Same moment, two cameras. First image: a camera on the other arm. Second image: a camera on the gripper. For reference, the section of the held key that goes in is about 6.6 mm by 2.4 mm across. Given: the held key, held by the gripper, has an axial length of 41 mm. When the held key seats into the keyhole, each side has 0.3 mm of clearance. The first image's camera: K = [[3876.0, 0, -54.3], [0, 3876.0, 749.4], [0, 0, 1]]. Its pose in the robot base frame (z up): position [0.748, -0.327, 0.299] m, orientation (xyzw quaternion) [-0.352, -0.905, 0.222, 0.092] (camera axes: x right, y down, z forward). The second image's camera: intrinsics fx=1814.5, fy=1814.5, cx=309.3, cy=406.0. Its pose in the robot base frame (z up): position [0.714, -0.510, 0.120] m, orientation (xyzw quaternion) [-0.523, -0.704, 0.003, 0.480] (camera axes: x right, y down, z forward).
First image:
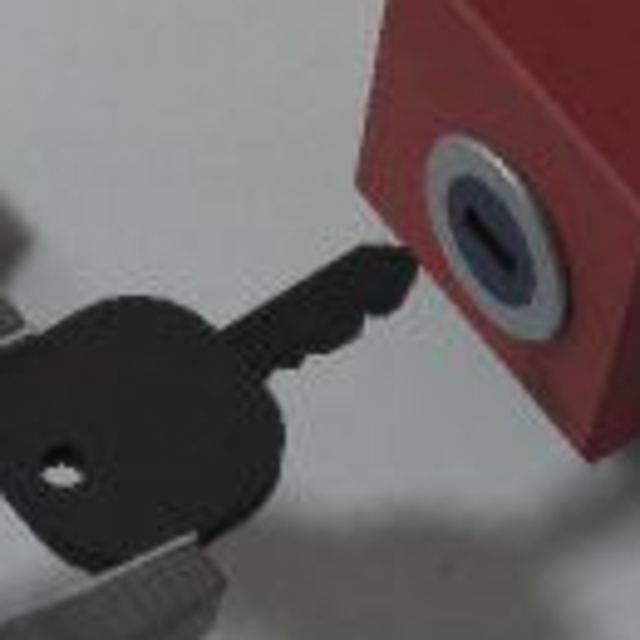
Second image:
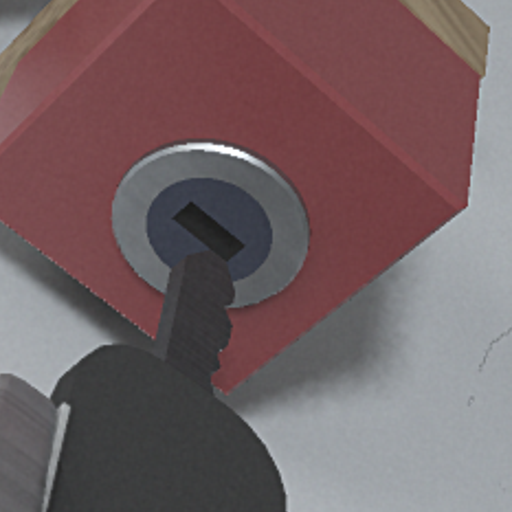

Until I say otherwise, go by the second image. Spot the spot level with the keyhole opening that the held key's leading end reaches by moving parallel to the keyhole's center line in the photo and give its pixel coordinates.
[224, 212]
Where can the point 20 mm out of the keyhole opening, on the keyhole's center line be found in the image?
[172, 358]
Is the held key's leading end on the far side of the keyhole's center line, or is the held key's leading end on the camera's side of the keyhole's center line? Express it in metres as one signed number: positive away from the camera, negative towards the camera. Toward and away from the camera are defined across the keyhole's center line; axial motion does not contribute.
-0.0027
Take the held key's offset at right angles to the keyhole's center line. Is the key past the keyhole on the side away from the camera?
No
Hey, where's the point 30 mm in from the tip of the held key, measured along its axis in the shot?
[166, 488]
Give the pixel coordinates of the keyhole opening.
[209, 231]
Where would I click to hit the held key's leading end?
[210, 262]
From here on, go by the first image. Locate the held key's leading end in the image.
[411, 261]
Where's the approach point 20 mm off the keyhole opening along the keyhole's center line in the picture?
[299, 345]
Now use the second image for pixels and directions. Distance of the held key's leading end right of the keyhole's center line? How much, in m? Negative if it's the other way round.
0.0009
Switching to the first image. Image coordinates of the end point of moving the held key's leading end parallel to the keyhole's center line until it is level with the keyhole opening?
[491, 218]
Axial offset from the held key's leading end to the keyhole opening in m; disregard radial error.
0.0084 m
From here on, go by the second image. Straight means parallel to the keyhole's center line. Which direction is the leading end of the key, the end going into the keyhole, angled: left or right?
left
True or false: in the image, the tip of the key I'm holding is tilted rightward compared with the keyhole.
False
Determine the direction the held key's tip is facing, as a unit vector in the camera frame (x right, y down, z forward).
[0.08, -0.67, 0.73]
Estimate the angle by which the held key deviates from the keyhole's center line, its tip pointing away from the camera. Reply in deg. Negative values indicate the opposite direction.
-1
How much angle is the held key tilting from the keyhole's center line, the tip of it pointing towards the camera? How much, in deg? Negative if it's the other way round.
1
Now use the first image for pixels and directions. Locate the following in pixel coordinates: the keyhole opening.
[490, 241]
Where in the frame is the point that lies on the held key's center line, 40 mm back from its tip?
[31, 495]
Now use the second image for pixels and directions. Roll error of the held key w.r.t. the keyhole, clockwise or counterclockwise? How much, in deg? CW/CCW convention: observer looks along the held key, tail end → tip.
0°
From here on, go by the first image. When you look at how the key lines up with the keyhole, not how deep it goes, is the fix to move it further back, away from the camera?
Yes
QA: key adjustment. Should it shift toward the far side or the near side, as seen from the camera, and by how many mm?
Far side, 2.3 mm
